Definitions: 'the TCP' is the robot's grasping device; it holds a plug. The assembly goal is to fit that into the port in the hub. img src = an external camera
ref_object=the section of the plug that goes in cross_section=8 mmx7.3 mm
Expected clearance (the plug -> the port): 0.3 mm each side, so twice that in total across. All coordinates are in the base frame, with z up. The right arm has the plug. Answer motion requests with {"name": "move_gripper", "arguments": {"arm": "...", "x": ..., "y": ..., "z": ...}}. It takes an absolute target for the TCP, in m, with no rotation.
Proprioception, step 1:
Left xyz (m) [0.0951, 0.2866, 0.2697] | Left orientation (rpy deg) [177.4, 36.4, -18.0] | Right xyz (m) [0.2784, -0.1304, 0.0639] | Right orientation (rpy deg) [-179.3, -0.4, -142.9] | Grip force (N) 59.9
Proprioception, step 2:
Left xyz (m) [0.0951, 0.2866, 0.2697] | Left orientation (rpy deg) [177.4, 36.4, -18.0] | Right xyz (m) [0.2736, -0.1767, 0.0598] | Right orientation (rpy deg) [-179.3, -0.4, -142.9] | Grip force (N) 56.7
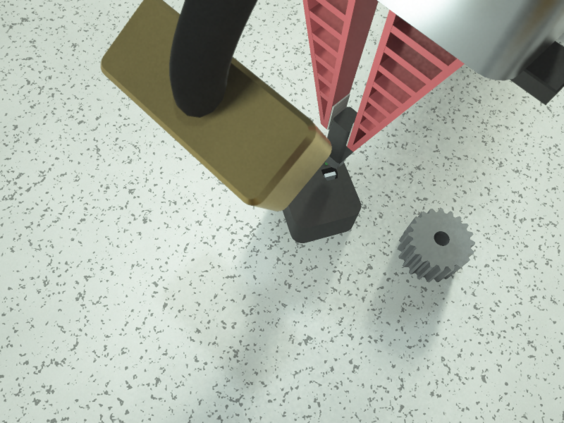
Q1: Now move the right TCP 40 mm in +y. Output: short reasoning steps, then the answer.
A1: Now at [0.2736, -0.1767, 0.0598]
Move by [0.0000, 0.0400, 0.0000]
x: 0.2736 + 0.0000 = 0.2736
y: -0.1767 + 0.0400 = -0.1367
z: 0.0598 + 0.0000 = 0.0598
Final answer: {"name": "move_gripper", "arguments": {"arm": "right", "x": 0.2736, "y": -0.1367, "z": 0.0598}}
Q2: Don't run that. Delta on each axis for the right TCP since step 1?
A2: [-0.0048, -0.0463, -0.0041]
